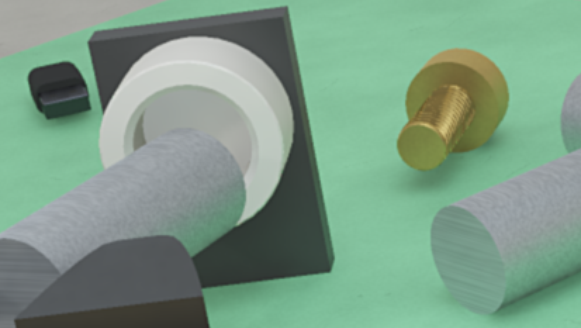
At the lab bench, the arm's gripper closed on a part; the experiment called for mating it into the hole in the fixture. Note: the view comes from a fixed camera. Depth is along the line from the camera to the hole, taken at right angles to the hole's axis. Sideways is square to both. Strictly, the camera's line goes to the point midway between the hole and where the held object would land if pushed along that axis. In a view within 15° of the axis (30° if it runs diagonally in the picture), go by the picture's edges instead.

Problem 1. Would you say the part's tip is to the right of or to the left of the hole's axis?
right

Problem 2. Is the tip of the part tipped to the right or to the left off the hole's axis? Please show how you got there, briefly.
Tip at (195, 183)
50 mm back along its center line: (48, 278)
If it were straight, that would be at (151, 278)
The difference has a component of 93.4 px to the left
At about 5.66 px/mm, that's 93.4 / 5.66 = 16.5 mm
Its tail end leans asin(16.5 / 50) = 19° that way, so its tip points to the right
Answer: right

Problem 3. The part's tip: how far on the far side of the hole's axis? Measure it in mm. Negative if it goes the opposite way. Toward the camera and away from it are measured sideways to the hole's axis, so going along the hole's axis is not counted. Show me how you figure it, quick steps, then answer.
Tip at (195, 183), hole at (191, 149)
Gap along the axis ≈ 11.6 mm
Pushed straight in, it lands at (204, 163)
Its miss has a component of 7.3 px further from the camera
Scale that way ≈ 4.62 px/mm
Offset = 7.3 / 4.62 = 1.6 mm
Answer: 1.6

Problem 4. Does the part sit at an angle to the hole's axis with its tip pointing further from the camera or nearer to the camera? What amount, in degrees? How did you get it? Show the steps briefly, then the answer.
Tip at (195, 183)
50 mm back along its center line: (48, 278)
If it were straight, that would be at (151, 278)
The difference has a component of 51.2 px further from the camera
At about 5.09 px/mm, that's 51.2 / 5.09 = 10.1 mm
Its tail end leans asin(10.1 / 50) = 12° that way, so its tip points nearer to the camera
Answer: 12° nearer

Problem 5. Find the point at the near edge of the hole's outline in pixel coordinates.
(215, 98)

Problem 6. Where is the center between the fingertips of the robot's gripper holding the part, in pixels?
(47, 269)

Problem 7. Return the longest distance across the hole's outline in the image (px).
121

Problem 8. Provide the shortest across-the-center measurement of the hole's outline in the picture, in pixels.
110

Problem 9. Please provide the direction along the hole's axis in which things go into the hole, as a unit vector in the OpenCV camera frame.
[0.00, -0.35, 0.94]

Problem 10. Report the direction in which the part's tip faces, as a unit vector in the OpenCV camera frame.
[0.39, -0.36, 0.85]

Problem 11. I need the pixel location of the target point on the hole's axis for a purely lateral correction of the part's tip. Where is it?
(181, 168)
